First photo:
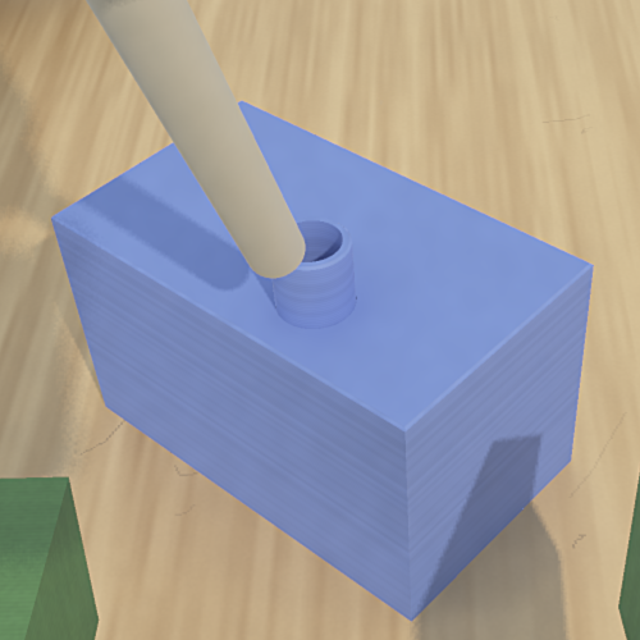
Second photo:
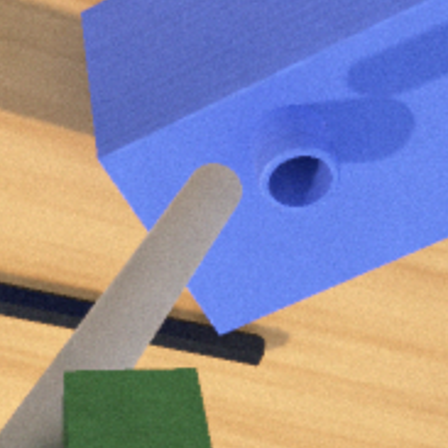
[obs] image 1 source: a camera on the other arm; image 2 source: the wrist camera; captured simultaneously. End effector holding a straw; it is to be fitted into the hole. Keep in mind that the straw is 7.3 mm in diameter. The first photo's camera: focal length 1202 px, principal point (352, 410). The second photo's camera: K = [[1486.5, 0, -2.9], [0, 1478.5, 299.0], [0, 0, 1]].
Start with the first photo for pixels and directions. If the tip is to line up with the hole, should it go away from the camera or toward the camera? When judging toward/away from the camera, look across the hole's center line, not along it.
away
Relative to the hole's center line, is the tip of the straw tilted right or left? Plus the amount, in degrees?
right, 10 degrees
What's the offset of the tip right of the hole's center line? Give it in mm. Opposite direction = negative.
-4.5
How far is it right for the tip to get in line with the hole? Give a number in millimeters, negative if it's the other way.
4.5
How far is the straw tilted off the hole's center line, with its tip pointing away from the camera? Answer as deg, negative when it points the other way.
25
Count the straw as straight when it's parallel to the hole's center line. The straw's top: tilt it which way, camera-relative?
Away from the camera.
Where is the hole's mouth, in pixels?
(309, 241)
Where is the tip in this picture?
(275, 250)
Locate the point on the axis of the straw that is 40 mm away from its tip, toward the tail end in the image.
(170, 59)
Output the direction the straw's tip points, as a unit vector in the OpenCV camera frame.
[0.18, 0.30, 0.94]
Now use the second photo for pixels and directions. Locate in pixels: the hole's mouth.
(300, 181)
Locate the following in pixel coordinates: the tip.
(215, 189)
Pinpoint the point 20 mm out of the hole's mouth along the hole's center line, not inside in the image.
(325, 272)
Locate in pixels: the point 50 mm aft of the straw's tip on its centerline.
(101, 353)
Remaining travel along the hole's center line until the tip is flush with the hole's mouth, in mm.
11.1 mm
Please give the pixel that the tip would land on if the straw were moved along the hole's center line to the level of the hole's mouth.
(205, 140)
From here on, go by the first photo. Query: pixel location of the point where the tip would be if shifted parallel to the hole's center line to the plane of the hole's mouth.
(284, 319)
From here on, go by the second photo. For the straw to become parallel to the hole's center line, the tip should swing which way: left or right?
left
